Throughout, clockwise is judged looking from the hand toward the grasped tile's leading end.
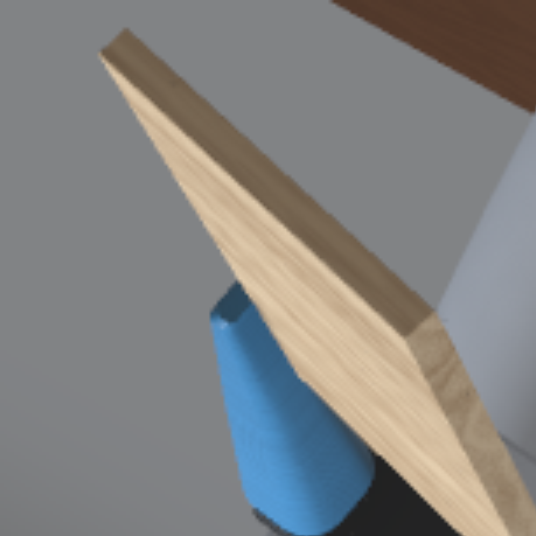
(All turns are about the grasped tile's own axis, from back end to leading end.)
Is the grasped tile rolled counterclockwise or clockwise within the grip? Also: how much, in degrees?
counterclockwise, 9°
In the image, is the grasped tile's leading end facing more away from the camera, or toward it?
toward
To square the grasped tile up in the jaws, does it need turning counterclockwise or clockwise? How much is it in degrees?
clockwise, 9°
